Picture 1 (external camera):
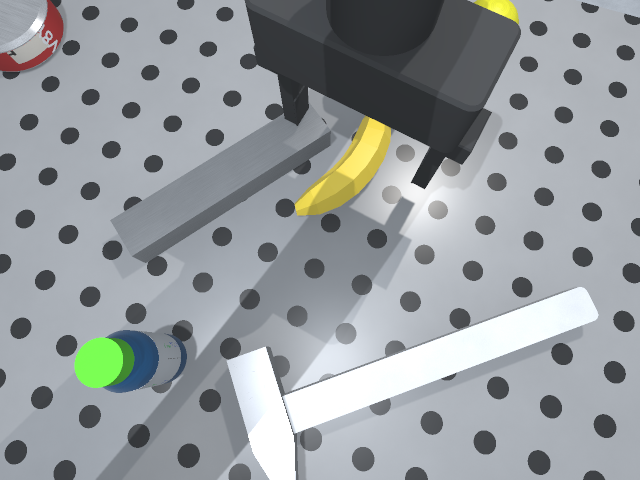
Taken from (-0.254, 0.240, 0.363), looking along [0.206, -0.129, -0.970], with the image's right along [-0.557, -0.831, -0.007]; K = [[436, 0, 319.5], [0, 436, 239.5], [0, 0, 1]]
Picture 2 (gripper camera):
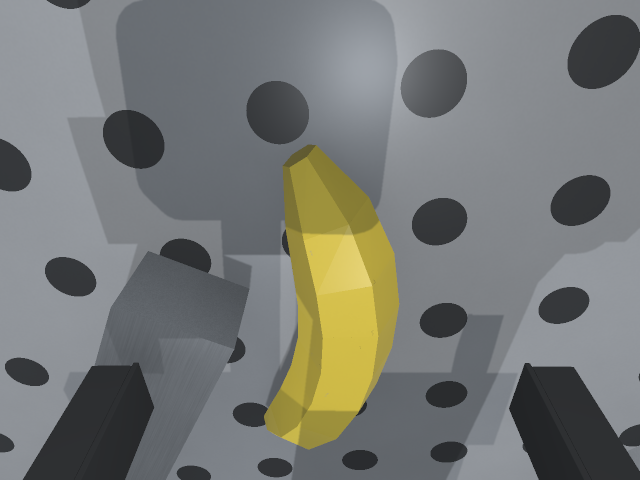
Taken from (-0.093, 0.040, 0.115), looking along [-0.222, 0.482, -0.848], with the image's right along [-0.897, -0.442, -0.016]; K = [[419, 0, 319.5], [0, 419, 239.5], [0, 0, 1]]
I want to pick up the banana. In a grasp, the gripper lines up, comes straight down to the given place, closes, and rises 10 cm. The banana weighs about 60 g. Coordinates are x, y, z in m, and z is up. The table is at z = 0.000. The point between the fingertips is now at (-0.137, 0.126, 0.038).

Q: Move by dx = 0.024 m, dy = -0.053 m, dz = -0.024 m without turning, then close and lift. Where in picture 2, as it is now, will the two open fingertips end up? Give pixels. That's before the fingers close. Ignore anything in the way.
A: (140, 158) and (545, 154)

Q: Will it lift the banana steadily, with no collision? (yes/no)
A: no

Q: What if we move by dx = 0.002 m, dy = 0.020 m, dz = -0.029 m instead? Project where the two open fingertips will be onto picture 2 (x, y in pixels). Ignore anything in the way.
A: (156, 351) and (441, 351)
